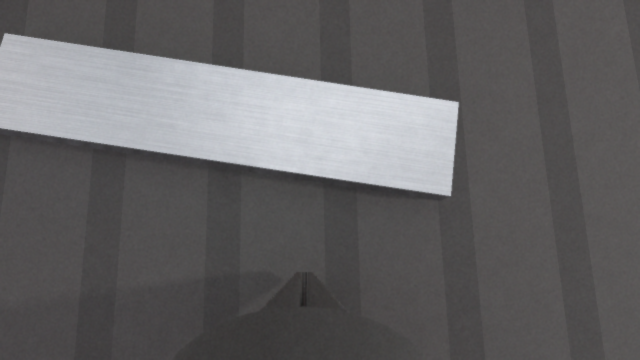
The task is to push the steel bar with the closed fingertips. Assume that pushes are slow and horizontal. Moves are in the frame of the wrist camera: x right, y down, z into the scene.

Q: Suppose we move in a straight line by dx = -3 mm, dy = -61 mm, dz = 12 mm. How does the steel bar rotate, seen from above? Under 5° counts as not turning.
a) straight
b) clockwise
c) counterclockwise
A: c

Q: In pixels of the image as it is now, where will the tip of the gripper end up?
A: (299, 123)

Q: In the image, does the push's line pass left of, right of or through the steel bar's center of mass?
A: Right of it

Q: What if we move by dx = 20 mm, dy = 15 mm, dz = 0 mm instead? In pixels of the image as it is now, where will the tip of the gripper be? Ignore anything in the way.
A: (355, 315)

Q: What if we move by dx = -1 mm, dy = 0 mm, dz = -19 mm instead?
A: (300, 289)
